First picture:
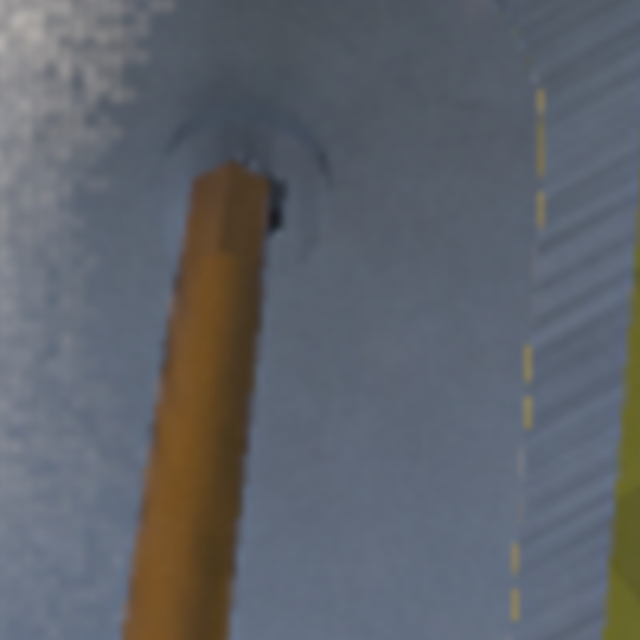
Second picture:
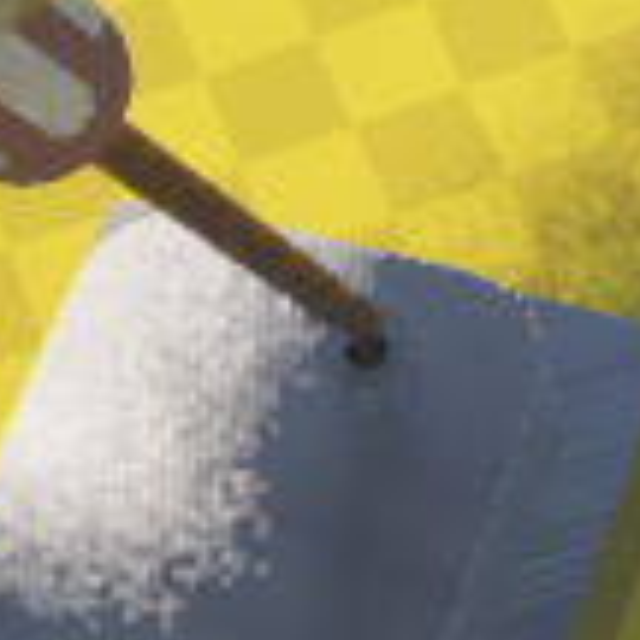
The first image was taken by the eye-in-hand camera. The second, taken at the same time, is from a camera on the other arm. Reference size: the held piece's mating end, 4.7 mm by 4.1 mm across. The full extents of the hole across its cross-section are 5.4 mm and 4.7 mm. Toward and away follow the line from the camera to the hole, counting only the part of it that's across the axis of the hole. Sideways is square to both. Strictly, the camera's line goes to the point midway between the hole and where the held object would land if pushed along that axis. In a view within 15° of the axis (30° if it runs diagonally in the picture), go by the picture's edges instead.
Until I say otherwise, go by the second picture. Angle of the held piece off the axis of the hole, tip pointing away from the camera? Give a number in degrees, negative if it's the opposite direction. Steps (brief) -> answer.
Tip at [363, 323]
50 mm back along its center line: [198, 205]
If it were straight, that would be at [273, 54]
The difference has a component of 108.5 px nearer to the camera
At about 9.17 px/mm, that's 108.5 / 9.17 = 11.8 mm
Its tail end leans asin(11.8 / 50) = 14° that way, so its tip points further from the camera
Answer: 14
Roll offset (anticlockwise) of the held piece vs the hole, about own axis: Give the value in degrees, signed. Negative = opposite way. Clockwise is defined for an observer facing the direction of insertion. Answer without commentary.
1
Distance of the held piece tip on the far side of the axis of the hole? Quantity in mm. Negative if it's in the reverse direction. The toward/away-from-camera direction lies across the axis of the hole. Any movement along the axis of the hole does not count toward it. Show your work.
The second picture: tip at [363, 323], hole at [367, 348]
The first picture: tip at [231, 193], hole at [240, 205]
Let g be the gap along the axis, d the offset away from the second picture's camera, and s the offset to the right in the second picture
s ≈ 0.5 mm
In the second picture it looks 2.6 mm out along the axis: 0.51 g + 0.86 d = 2.6
In the first picture it looks -0.6 mm out along the axis: 0.23 g - 0.74 d - 0.63 s = -0.6
Solving: g = 2.9 mm, d = 1.3 mm
Answer: 1.3
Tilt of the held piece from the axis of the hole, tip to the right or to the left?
Right
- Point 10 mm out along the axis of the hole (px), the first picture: [235, 247]
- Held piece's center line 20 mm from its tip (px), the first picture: [204, 399]
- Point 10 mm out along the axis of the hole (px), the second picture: [351, 301]
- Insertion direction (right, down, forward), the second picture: [-0.05, 0.44, 0.90]
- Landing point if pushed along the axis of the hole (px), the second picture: [367, 336]
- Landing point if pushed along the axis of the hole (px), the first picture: [233, 182]
